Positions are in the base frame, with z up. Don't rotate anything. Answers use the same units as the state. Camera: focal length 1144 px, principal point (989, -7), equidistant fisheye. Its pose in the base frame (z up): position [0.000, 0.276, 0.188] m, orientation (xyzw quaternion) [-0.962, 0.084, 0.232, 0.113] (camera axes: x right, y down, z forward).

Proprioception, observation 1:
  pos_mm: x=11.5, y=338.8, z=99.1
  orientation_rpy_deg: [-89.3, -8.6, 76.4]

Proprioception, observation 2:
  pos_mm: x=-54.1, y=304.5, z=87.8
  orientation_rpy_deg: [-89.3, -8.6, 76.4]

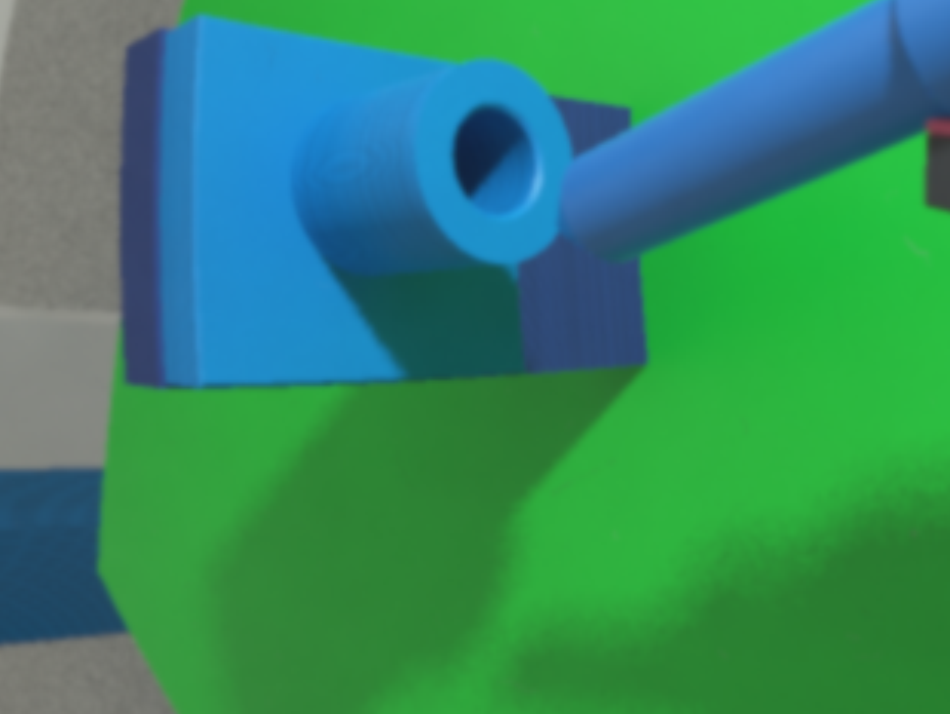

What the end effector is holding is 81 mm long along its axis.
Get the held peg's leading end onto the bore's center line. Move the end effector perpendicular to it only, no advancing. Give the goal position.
x=-54.1, y=315.6, z=85.6
